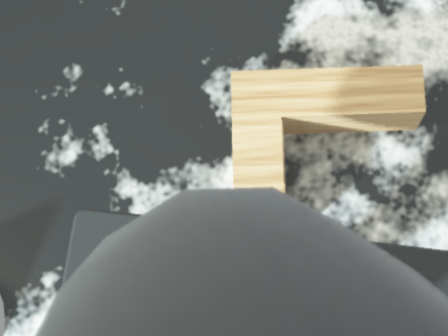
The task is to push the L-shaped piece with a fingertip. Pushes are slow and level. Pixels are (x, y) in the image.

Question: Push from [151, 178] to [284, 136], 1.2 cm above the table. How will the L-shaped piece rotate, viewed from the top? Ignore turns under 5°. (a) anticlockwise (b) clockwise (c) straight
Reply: c
